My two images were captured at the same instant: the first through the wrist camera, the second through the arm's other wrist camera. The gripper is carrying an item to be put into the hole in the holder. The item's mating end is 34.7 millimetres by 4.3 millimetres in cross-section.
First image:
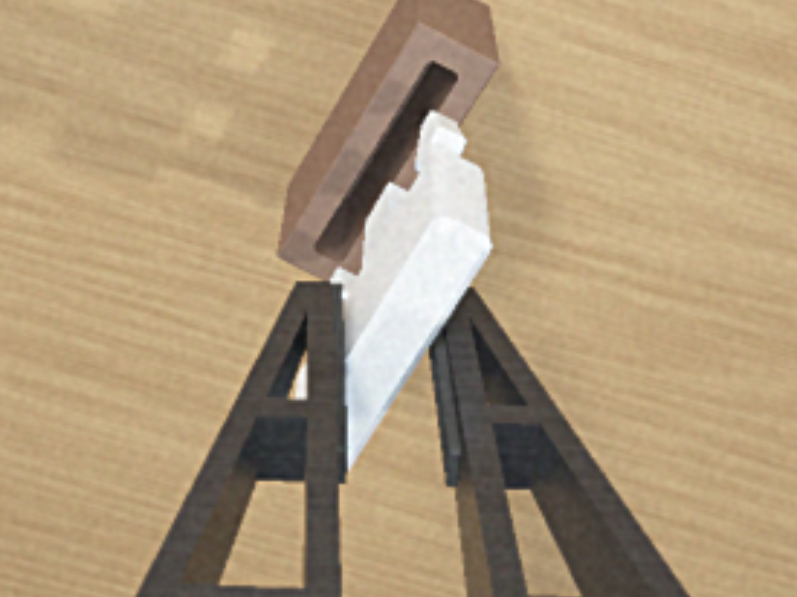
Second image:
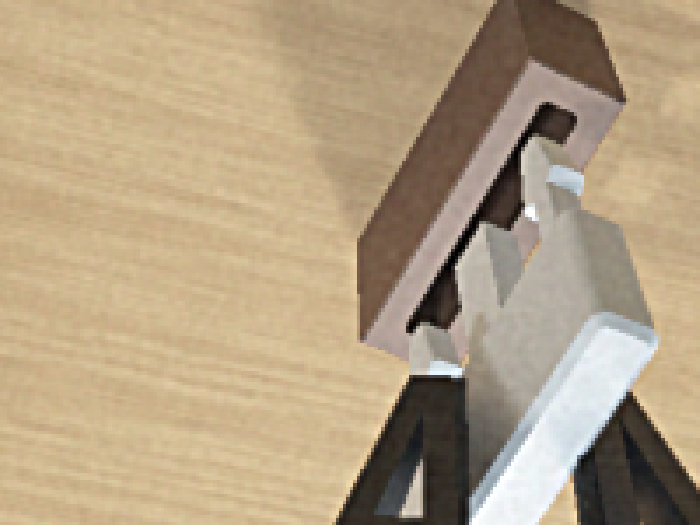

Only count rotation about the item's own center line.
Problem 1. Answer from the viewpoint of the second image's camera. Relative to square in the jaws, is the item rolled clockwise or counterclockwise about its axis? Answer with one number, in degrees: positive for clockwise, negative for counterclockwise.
+25
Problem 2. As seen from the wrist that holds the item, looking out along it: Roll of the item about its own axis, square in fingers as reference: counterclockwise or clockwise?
clockwise
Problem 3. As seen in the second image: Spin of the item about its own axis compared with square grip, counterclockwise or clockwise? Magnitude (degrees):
clockwise, 25°
